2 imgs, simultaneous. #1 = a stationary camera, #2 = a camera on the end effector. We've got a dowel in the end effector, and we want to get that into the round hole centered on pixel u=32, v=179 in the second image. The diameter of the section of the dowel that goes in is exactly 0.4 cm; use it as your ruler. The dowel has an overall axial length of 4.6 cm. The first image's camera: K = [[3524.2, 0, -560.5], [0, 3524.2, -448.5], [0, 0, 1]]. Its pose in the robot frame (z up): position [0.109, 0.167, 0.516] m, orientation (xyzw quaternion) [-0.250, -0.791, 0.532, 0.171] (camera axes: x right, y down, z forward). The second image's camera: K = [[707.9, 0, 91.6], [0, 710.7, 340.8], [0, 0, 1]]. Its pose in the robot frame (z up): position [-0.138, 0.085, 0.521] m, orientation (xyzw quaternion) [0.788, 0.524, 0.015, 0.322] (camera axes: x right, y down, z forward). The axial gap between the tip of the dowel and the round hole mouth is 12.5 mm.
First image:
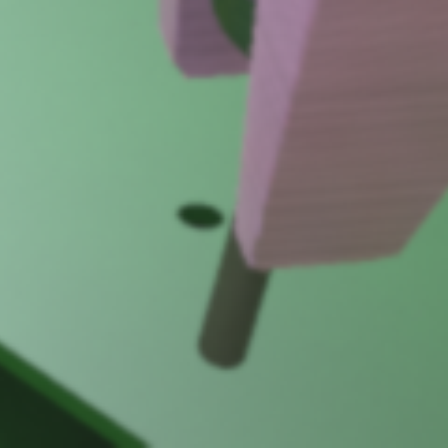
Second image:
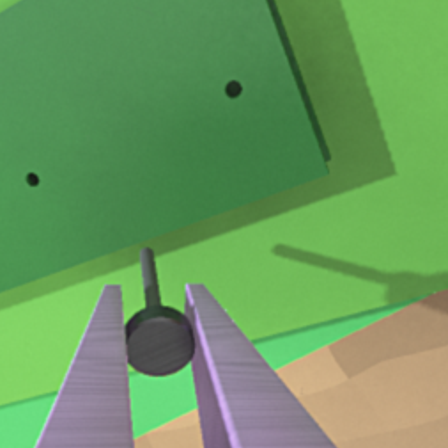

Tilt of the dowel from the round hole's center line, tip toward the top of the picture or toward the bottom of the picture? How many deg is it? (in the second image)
0°
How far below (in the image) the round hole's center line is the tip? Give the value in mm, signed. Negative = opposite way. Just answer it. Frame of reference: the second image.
12.0
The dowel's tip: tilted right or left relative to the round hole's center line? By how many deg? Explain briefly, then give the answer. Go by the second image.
Tip at (146, 253)
30 mm back along its center line: (154, 310)
If it were straight, that would be at (115, 306)
The difference has a component of 38.1 px right
At about 4.09 px/mm, that's 38.1 / 4.09 = 9.3 mm
Its rear end leans asin(9.3 / 30) = 18° that way, so its tip points left
=> Left, 18°
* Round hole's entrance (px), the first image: (200, 216)
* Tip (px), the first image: (221, 351)
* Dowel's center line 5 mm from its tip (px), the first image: (232, 312)
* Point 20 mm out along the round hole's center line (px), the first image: (219, 26)
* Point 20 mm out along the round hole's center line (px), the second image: (4, 205)
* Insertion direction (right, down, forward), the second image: [0.31, -0.52, 0.79]
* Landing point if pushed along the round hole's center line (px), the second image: (157, 234)
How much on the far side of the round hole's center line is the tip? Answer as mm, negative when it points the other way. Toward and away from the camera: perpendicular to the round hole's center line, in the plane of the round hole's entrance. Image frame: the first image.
-40.0
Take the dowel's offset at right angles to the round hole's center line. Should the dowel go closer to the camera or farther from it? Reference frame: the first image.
Farther
